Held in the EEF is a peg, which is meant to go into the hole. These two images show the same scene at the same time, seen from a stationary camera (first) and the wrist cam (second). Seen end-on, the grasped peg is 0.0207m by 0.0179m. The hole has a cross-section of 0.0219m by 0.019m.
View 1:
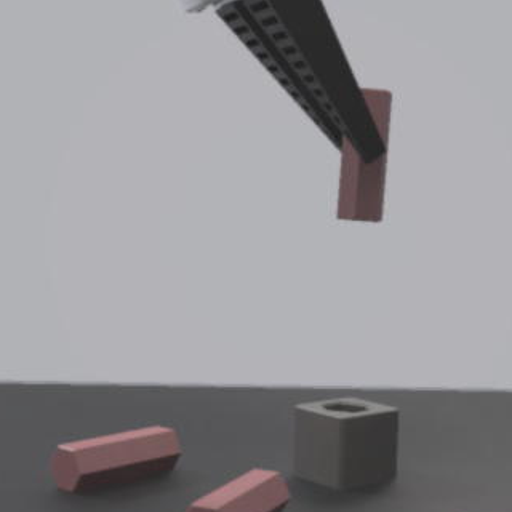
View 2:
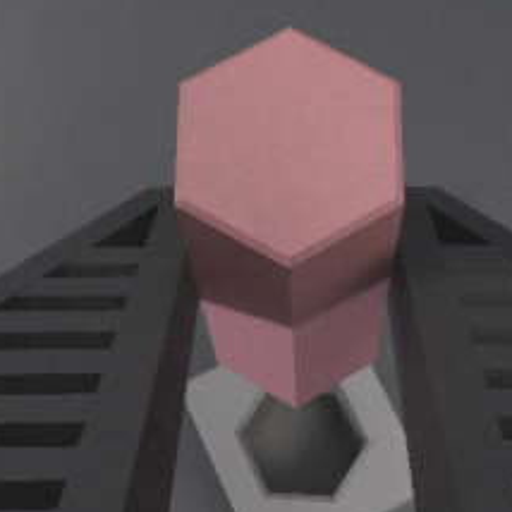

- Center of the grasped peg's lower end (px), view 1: (359, 220)
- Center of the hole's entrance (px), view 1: (346, 407)
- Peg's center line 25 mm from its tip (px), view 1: (363, 162)
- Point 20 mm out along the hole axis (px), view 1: (348, 361)
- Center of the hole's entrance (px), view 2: (304, 435)
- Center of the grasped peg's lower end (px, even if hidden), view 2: (296, 318)
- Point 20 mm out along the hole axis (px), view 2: (305, 419)
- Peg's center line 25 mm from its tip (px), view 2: (294, 255)
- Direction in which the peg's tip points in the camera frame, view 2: [-0.04, 0.45, 0.89]
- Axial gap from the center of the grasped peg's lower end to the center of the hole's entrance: 81 mm
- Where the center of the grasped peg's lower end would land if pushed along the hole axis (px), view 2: (295, 416)
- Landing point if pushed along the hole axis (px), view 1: (352, 406)
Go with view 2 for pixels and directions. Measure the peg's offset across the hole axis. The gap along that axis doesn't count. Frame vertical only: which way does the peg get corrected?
Toward the bottom
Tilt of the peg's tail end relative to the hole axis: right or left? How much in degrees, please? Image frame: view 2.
1° left
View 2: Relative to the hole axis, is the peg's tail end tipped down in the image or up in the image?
Up
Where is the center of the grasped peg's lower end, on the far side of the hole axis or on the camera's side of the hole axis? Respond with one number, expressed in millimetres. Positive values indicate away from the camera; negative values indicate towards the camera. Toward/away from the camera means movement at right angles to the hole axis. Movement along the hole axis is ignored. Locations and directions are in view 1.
3
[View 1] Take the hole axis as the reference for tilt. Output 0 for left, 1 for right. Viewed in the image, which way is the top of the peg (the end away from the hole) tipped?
1
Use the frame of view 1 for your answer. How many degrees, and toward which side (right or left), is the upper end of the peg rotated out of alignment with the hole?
2° to the right
